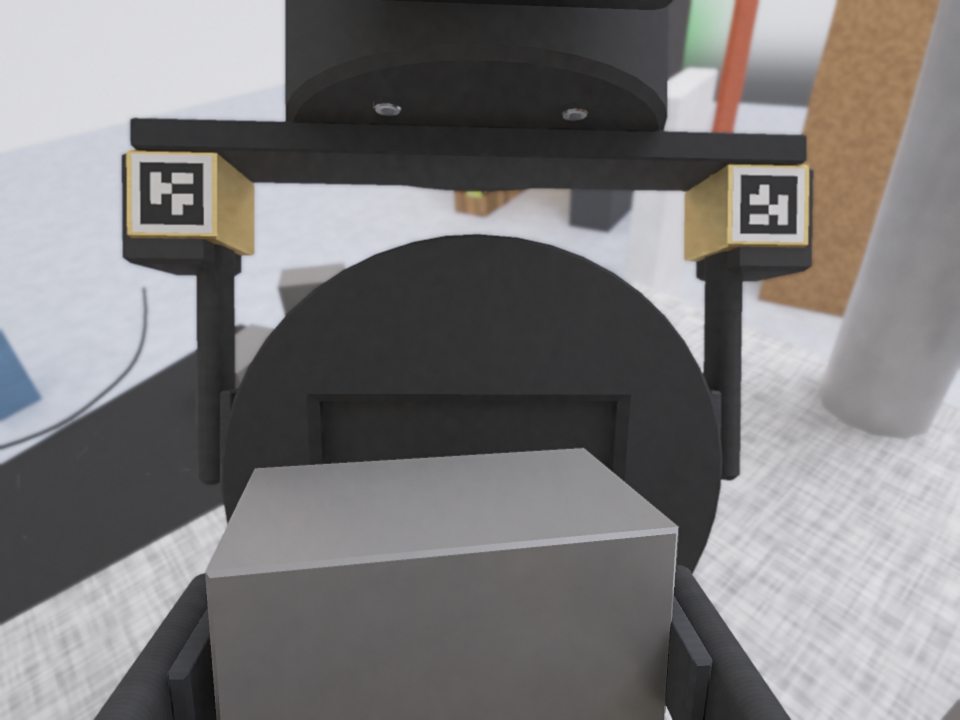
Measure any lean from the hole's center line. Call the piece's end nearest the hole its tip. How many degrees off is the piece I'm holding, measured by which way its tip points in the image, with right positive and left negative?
-8.7°
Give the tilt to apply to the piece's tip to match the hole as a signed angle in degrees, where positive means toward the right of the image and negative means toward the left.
+8.7°
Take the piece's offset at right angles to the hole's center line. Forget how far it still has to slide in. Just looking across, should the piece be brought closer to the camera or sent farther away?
farther away
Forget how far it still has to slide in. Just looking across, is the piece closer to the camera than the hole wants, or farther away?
closer
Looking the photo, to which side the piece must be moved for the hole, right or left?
Right
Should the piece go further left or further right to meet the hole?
right
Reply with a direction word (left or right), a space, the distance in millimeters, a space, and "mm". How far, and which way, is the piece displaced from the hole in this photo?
left 7.5 mm
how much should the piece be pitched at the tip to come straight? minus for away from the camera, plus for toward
+2.6°
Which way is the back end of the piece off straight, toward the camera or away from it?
Toward the camera, by 2.6°.
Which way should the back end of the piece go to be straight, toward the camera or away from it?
Away from the camera, by 2.6°.
